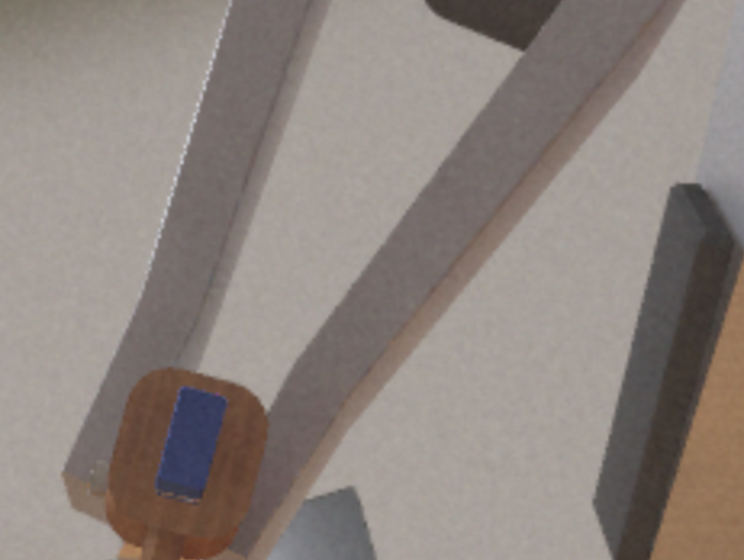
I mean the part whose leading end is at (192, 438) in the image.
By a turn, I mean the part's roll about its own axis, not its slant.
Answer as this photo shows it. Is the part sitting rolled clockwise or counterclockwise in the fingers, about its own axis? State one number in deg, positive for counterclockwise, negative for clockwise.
13
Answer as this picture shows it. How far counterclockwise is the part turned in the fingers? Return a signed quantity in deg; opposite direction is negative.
13
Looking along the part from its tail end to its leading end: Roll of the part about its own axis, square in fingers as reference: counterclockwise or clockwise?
Clockwise
